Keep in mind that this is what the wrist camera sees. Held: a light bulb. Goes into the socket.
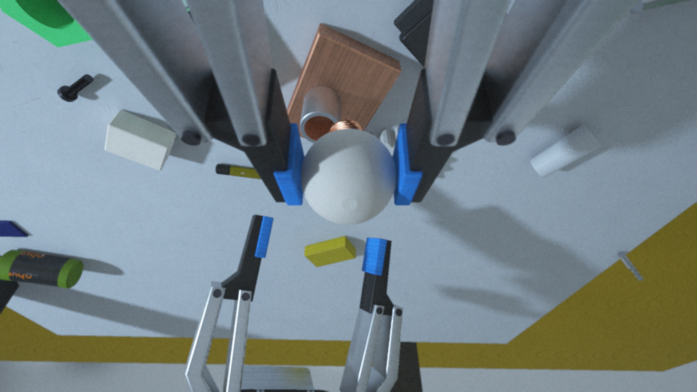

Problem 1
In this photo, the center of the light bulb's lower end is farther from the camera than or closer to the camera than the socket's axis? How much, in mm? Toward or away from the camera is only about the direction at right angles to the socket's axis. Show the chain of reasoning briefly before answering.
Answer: Leading end at [346, 135], socket at [320, 129]
Gap along the axis ≈ 24.2 mm
Pushed straight in, it lands at [346, 105]
Its miss has a component of 25.2 px closer to the camera
Scale that way ≈ 1.56 px/mm
Offset = 25.2 / 1.56 = 16.2 mm
Final answer: 16.2 mm closer
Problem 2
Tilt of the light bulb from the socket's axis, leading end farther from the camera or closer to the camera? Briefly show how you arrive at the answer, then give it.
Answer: If it were straight, the light bulb would be seen about 39° from end-on
It's seen about 24° from end-on
Its rear end leans 39 - 24 = 15° closer to the camera, so its leading end points farther from the camera
Final answer: farther
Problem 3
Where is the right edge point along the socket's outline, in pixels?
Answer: [336, 130]
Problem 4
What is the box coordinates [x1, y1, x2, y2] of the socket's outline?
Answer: [304, 115, 336, 141]
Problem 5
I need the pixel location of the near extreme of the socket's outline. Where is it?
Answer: [320, 115]
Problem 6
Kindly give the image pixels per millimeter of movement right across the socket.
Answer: 1.8
